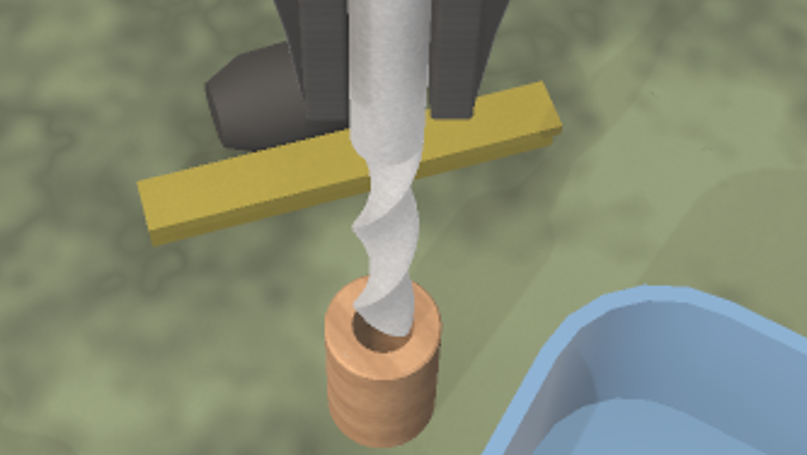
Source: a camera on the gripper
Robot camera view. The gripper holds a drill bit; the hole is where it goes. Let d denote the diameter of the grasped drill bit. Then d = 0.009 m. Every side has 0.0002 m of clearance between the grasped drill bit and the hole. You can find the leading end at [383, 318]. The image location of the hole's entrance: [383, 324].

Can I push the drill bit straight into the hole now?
Yes. It's lined up and straight, so slide it straight in.
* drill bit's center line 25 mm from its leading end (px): [385, 234]
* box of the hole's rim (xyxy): [351, 296, 414, 352]
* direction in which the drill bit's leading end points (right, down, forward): [0.00, 0.58, 0.82]
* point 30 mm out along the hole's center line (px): [385, 222]
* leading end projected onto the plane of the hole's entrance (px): [383, 324]
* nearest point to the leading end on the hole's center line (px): [383, 318]
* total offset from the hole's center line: 0.0 mm
